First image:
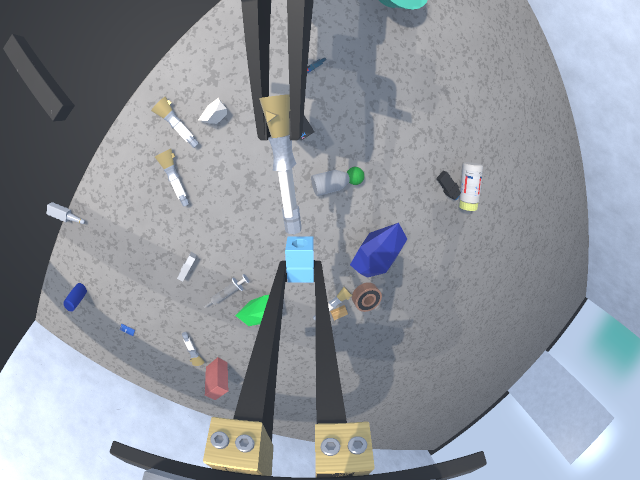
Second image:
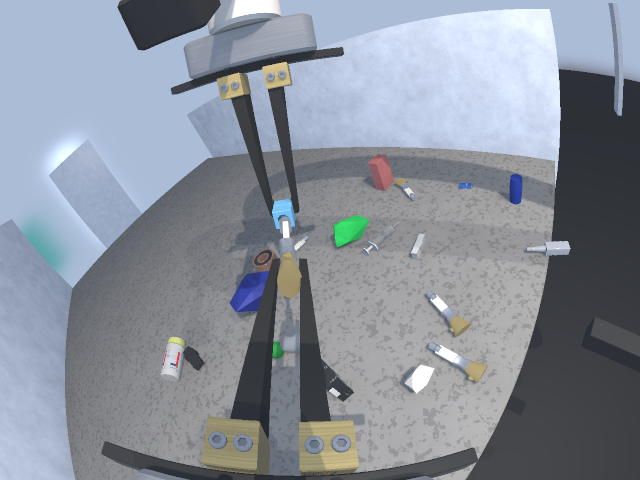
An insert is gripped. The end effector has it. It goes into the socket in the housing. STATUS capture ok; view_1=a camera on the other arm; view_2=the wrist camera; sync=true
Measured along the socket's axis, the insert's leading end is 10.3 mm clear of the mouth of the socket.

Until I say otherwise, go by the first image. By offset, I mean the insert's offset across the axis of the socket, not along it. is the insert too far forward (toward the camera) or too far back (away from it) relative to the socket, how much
too far forward, 3.6 mm
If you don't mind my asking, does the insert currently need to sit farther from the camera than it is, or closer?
farther
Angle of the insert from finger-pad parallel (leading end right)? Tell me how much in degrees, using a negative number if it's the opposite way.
+5
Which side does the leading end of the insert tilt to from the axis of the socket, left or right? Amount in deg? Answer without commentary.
Right, 5°
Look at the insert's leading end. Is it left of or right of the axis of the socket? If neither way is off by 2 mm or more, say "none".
Left
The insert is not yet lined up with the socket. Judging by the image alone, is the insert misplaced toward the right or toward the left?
Toward the left
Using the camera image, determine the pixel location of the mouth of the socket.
(299, 243)
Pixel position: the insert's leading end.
(293, 230)
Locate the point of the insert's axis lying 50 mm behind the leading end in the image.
(281, 138)
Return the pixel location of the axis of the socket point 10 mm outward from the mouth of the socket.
(299, 227)
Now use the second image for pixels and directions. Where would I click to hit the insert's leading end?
(285, 221)
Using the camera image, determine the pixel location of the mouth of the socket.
(283, 219)
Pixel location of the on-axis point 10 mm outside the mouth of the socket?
(282, 225)
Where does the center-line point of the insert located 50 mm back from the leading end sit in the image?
(287, 259)
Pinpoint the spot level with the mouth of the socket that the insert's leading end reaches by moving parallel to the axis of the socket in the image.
(285, 215)
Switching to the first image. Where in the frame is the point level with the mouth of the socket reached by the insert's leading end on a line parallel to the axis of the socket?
(294, 246)
